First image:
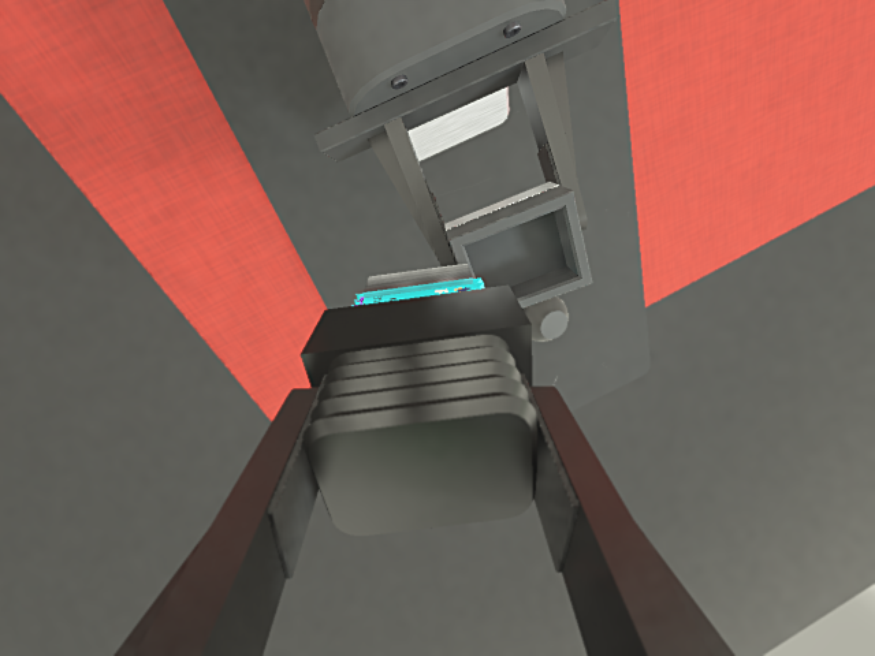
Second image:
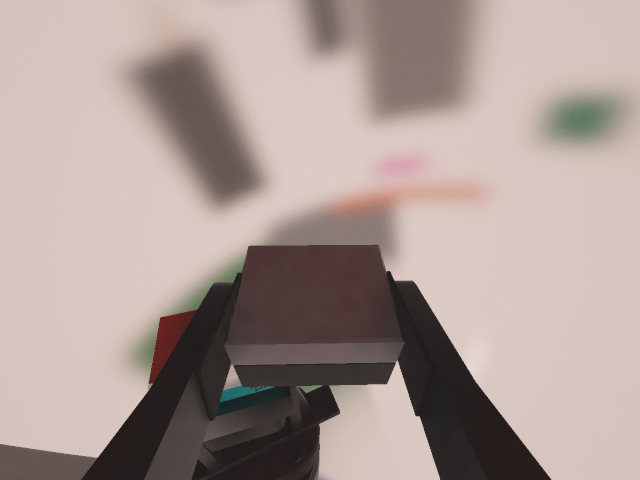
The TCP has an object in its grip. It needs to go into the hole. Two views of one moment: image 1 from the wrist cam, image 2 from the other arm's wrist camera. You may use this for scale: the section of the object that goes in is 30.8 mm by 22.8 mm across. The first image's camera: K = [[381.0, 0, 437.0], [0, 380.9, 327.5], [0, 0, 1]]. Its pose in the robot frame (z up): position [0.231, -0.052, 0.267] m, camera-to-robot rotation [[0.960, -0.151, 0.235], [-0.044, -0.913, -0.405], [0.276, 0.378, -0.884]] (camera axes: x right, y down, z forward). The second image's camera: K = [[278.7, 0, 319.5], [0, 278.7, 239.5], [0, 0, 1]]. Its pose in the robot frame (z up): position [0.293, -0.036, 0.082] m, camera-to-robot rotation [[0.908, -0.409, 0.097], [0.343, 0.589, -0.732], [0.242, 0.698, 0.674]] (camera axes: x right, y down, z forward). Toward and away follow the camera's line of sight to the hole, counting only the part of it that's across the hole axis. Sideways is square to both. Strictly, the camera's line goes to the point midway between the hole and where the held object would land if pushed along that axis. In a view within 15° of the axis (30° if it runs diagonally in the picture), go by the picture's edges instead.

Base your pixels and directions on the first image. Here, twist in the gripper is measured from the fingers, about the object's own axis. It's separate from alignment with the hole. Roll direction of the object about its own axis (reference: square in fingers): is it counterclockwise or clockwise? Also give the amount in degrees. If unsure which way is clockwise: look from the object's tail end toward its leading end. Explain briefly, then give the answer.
Across its leading end, its midline runs from (379, 307) to (467, 295)
Square in the fingers, that would run from (378, 302) to (468, 301)
So it's rolled about 8° counterclockwise
Final answer: Counterclockwise, 8°

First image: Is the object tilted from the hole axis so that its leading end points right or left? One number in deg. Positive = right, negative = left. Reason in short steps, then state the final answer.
Leading end at (423, 301)
50 mm back along its center line: (424, 394)
If it were straight, that would be at (423, 395)
The difference has a component of 1.7 px right
At about 4.69 px/mm, that's 1.7 / 4.69 = 0.4 mm
Its tail end leans asin(0.4 / 50) = 0° that way
Final answer: 0

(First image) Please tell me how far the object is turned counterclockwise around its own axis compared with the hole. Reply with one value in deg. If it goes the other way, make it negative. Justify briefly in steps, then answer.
Across its leading end, its midline runs from (379, 307) to (467, 295)
Matched to the hole, that would run from (382, 317) to (465, 285)
So it's rolled about 14° clockwise
Final answer: -14

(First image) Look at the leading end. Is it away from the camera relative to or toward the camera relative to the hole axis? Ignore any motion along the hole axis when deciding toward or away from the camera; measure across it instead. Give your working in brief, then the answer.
The first image: leading end at (423, 301), hole at (523, 262)
The second image: leading end at (205, 335), hole at (314, 333)
Let g be the gap along the axis, d the offset away from the first image's camera, and s the offset to the right in the first image
s ≈ -34.1 mm
In the first image it looks -9.8 mm out along the axis: 0.38 g + 0.86 d + 0.33 s = -9.8
In the second image it looks 0.2 mm out along the axis: 0.49 g - 0.87 d - 0.03 s = 0.2
Solving: g = 0.7 mm, d = 1.4 mm
Final answer: Away
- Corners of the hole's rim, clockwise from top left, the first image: (464, 246), (563, 208), (579, 277), (487, 310)
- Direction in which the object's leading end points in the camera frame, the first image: [-0.04, -0.45, 0.89]
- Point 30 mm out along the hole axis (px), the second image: (315, 374)
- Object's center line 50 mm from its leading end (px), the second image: (237, 395)
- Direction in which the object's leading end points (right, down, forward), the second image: [0.00, -0.74, -0.67]
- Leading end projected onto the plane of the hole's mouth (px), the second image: (204, 334)
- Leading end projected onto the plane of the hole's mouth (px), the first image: (423, 300)
